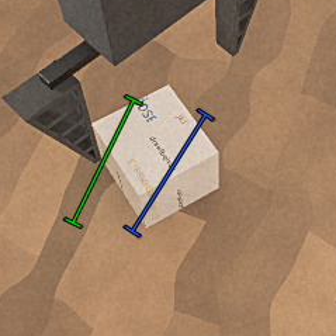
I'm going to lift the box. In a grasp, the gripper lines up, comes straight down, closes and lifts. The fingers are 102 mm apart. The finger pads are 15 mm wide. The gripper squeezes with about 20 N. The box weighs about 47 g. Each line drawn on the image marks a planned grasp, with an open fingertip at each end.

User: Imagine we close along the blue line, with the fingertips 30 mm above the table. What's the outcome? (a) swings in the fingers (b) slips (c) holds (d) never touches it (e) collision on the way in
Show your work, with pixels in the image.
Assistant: Open fingertips: (132, 231) and (205, 114)
Way in: clear.
The fingers overlap it by 18 mm from their tips.
Width at the pads: 72 mm
Once gripped, the pads press on it about 15° from head-on.
Weight: about 47 g
Center of mass: (157, 156), 18 mm horizontally from the middle of where it's gripped
The pads can hold that.
Answer: c
